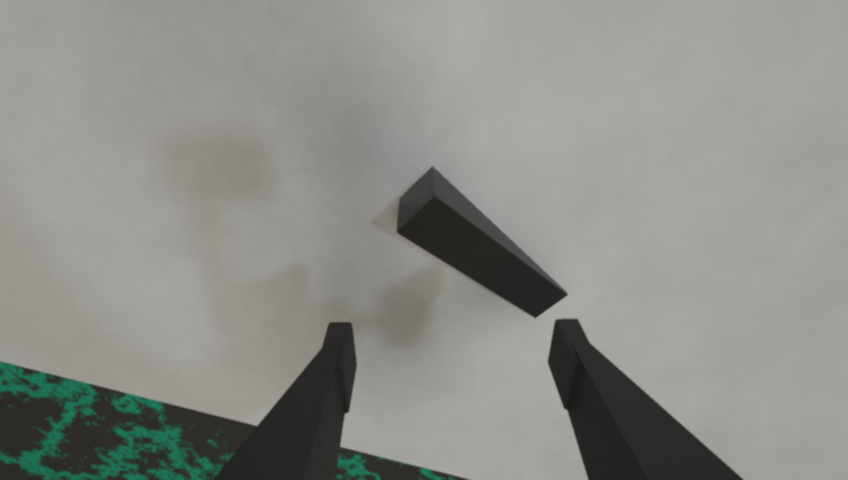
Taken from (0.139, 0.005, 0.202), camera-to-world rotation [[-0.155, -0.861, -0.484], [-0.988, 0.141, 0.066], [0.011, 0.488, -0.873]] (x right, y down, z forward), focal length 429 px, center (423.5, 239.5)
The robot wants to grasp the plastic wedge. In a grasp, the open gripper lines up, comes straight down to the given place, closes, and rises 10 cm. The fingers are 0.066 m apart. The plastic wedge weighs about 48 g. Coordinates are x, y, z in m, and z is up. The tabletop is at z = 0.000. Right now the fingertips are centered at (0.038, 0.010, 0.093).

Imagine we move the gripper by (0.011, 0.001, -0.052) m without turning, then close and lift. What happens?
The fingers miss it, and close on air.

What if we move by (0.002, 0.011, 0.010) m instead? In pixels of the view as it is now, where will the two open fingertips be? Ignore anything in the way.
(314, 366) and (522, 363)

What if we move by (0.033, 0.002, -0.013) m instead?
(330, 240) and (532, 237)

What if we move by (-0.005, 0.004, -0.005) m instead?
(350, 346) and (536, 343)

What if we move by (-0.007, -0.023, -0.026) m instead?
(423, 304) and (591, 301)

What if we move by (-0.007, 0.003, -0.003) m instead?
(353, 354) and (540, 351)

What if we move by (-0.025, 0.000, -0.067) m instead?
(384, 287) and (515, 286)

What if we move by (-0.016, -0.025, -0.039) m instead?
(432, 301) and (585, 299)
